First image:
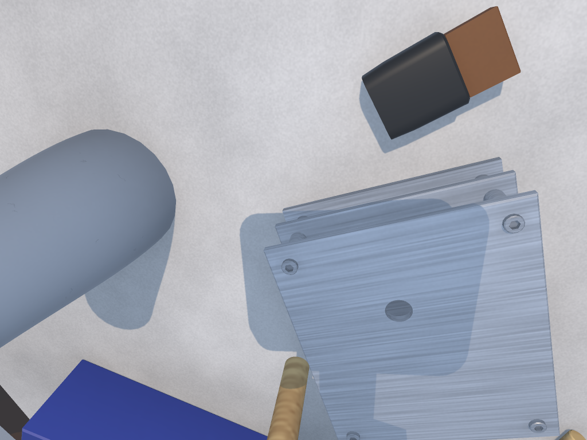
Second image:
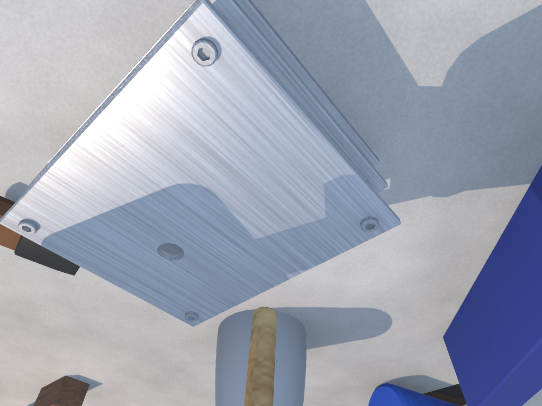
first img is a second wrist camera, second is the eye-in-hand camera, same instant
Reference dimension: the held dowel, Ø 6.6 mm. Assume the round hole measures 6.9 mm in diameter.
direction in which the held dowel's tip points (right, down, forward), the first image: [0.15, -0.40, 0.90]
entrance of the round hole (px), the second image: (170, 252)
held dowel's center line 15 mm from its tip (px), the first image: (287, 412)
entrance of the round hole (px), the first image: (398, 311)
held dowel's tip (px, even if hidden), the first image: (297, 365)
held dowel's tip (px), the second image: (265, 312)
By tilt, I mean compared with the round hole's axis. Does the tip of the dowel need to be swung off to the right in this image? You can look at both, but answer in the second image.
No.
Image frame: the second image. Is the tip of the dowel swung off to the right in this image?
Yes.
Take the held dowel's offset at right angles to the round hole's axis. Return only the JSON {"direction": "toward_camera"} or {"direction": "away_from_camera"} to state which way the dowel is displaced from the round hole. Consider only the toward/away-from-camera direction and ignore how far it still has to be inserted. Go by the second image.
{"direction": "away_from_camera"}
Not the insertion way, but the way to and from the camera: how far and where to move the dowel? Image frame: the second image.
12 mm closer to the camera
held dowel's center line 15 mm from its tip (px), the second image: (261, 367)
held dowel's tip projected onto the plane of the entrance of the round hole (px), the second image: (265, 291)
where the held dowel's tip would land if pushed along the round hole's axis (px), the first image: (301, 347)
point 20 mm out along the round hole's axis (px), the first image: (405, 371)
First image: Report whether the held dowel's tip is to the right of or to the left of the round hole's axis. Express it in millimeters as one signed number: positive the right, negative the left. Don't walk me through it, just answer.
-25
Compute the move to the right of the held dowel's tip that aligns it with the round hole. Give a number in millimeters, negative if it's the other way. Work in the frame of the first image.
25
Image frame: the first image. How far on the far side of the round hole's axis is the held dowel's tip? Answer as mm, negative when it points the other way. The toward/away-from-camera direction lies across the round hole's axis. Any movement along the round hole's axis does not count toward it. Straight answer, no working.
16
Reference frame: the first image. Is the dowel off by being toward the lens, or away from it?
Away from the lens, 16 mm.
